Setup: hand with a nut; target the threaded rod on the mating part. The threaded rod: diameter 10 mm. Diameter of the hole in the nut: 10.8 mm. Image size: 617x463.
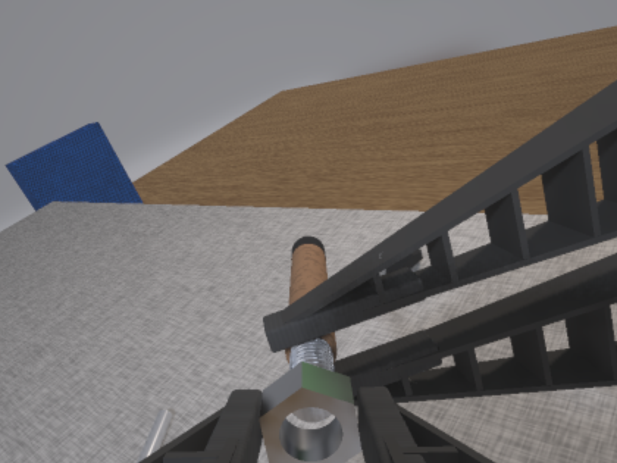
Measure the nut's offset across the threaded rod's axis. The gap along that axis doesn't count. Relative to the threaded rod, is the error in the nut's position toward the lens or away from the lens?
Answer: Toward the lens
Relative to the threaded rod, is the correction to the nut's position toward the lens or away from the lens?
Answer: Away from the lens
